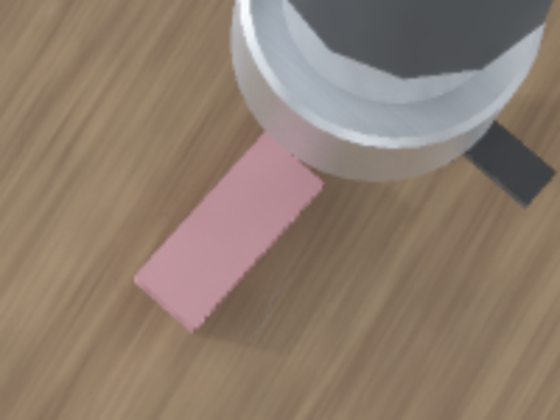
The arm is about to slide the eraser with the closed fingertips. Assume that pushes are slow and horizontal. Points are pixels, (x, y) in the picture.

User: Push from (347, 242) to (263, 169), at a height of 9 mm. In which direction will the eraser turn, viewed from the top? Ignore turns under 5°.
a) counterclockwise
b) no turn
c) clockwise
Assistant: a
